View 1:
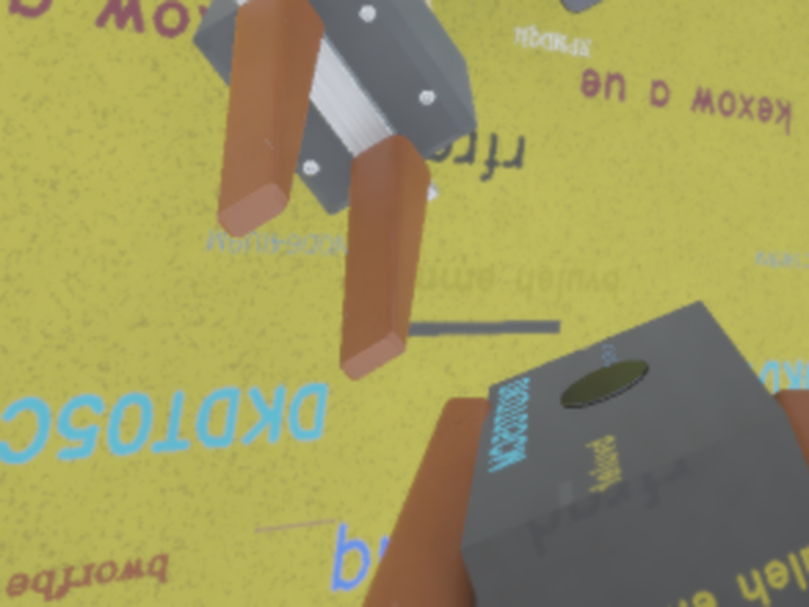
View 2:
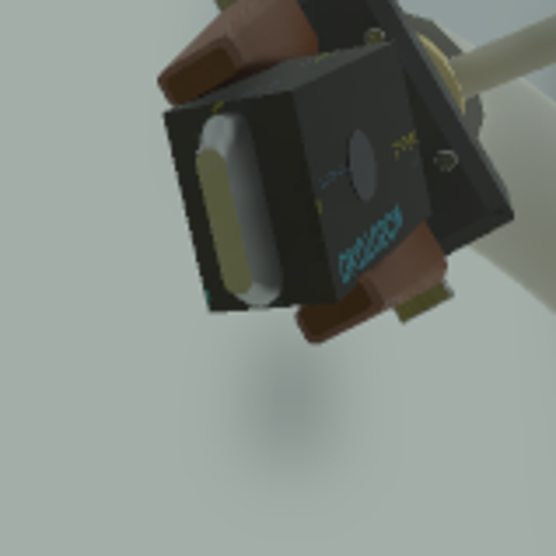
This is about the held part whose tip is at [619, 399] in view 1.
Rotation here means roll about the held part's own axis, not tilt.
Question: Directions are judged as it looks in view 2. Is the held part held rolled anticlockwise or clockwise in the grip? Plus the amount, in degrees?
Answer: clockwise, 19.8°
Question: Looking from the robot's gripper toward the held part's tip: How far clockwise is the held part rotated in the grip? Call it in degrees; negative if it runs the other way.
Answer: -19.8
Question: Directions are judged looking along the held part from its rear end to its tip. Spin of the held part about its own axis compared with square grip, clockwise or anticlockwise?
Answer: anticlockwise
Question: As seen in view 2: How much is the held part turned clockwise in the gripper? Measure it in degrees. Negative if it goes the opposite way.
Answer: 19.8
